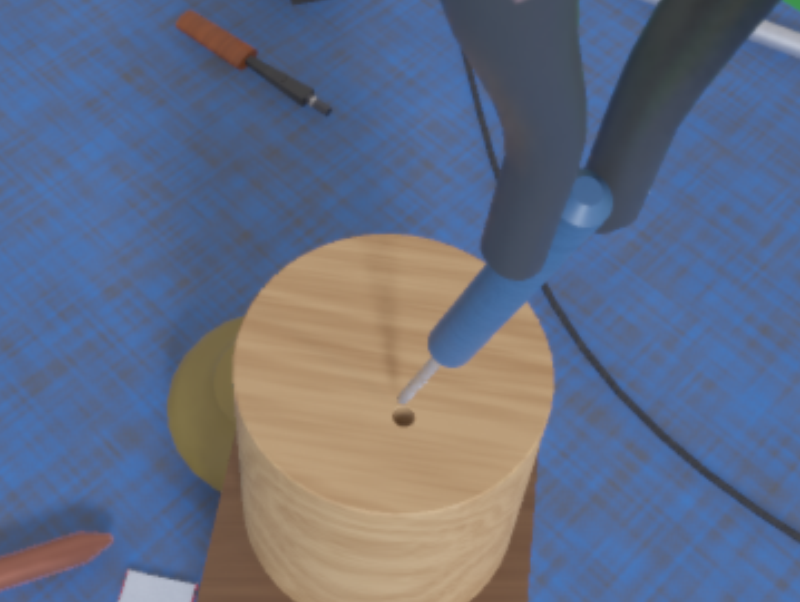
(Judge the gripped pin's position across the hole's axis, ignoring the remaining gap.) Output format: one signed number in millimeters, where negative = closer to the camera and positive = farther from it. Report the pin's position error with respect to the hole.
1.3
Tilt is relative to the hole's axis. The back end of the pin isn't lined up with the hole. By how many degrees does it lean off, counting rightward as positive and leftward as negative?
+11°
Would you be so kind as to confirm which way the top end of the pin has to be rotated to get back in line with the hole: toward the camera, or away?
Away
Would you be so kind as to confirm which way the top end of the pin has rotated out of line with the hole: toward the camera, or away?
Toward
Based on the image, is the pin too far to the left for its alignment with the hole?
Yes
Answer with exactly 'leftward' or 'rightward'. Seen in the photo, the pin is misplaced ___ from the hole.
leftward
